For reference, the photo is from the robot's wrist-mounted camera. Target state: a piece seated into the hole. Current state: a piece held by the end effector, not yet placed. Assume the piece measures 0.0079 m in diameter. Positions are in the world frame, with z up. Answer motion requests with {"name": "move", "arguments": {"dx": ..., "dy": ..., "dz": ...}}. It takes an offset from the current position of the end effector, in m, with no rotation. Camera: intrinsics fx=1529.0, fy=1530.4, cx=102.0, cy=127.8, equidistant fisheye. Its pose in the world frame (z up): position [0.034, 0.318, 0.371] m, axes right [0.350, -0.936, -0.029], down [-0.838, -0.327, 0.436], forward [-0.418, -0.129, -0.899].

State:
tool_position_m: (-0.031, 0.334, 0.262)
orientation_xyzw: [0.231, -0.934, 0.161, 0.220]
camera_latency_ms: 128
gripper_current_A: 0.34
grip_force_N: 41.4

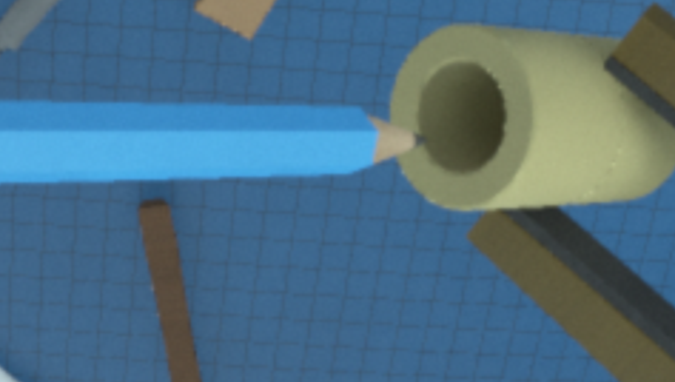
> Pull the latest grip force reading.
41.4 N
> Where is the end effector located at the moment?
(-0.031, 0.334, 0.262)
